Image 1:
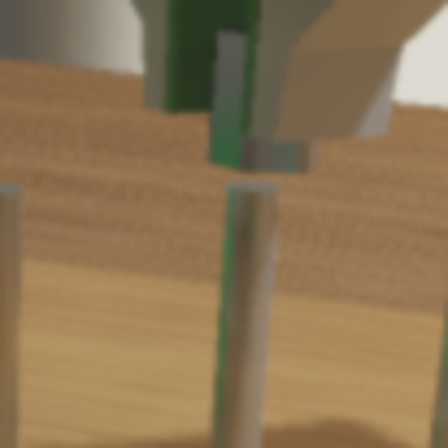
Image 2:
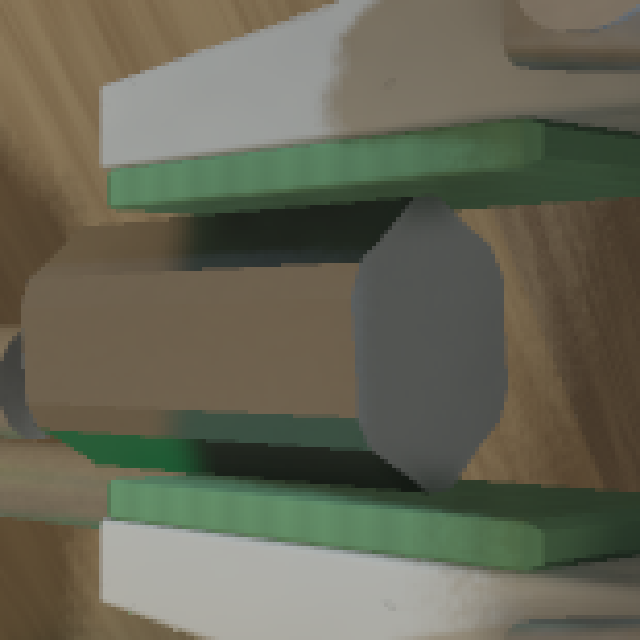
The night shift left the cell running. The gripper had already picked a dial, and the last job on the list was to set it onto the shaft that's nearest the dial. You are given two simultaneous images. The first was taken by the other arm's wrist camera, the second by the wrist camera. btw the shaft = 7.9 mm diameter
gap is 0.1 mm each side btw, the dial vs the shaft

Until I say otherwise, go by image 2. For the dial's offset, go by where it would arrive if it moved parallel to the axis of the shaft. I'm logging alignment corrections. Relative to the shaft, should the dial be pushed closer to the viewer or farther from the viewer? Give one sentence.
It should be pushed closer to the viewer.
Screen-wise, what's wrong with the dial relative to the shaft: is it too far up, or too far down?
It's too far up on the screen.
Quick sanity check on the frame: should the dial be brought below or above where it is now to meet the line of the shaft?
Below
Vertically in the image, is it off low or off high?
High
